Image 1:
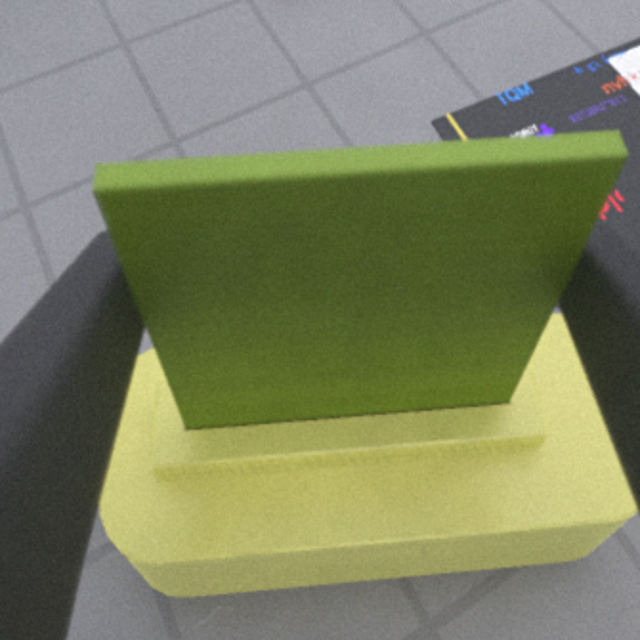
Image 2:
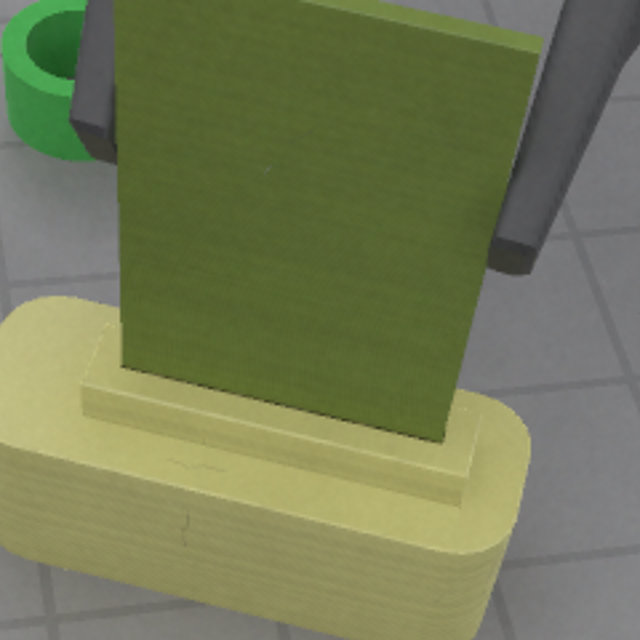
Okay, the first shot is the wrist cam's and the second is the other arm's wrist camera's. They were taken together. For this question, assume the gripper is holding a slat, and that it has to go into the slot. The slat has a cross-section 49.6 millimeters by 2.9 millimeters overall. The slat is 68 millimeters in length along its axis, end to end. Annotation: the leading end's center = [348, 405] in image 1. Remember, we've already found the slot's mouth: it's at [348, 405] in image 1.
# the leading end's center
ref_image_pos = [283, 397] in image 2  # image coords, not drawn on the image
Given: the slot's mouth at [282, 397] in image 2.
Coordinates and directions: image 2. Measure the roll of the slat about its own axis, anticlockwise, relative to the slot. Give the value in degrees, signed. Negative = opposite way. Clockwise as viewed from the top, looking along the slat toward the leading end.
0
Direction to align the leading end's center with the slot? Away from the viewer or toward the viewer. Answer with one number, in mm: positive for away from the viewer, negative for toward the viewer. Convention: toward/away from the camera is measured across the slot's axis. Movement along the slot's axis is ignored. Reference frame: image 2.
0.0
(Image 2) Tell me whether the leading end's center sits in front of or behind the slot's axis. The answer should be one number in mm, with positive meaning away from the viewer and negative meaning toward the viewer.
0.0
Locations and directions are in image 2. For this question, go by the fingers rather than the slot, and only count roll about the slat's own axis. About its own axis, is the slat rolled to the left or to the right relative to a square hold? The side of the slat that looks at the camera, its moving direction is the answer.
right
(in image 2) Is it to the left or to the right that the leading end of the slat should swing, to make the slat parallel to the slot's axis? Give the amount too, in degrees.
0 deg
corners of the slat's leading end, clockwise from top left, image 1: [186, 408], [505, 382], [509, 402], [185, 429]
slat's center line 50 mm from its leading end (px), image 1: [358, 250]
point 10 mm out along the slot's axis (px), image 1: [349, 382]
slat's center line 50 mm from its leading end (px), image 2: [313, 125]
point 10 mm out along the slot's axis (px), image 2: [288, 352]
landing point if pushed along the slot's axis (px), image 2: [282, 397]
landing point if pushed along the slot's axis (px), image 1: [348, 405]
